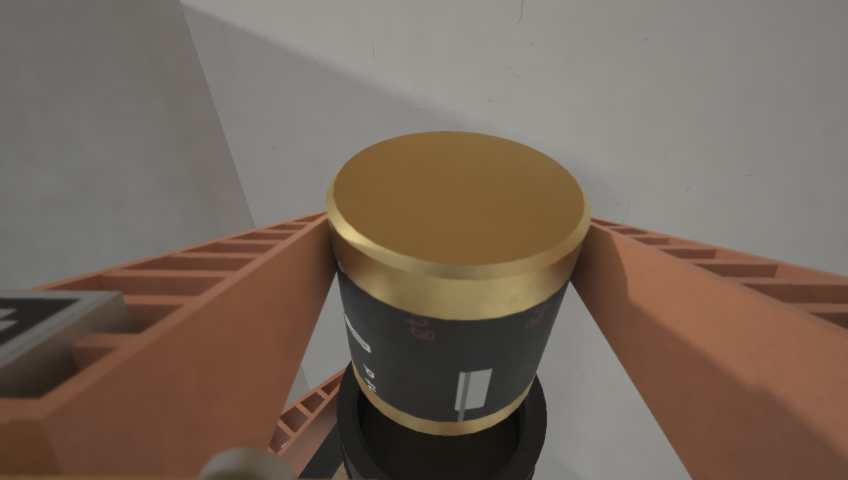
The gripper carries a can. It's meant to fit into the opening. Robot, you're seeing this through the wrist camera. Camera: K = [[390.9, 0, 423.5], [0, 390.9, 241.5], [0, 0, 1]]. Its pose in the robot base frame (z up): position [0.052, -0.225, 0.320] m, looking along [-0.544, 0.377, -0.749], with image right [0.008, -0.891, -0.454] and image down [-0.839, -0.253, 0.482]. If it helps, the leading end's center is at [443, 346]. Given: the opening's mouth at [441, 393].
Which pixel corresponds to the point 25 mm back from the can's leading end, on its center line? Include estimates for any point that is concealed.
[447, 299]

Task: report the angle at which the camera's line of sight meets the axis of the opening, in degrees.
29

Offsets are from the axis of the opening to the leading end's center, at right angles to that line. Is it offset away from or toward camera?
Away

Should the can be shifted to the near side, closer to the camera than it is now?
Yes

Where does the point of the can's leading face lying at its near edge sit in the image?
[436, 431]

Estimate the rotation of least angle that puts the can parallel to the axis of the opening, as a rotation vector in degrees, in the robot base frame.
[0, 0, 0]

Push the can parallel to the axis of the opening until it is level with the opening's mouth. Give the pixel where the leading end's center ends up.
[439, 387]

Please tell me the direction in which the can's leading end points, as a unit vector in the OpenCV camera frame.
[-0.02, 0.77, 0.64]

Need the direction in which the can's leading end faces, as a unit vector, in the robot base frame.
[-0.99, 0.06, -0.10]

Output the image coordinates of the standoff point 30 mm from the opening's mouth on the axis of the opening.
[444, 349]

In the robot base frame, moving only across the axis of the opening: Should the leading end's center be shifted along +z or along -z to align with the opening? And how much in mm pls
2.1 mm +z
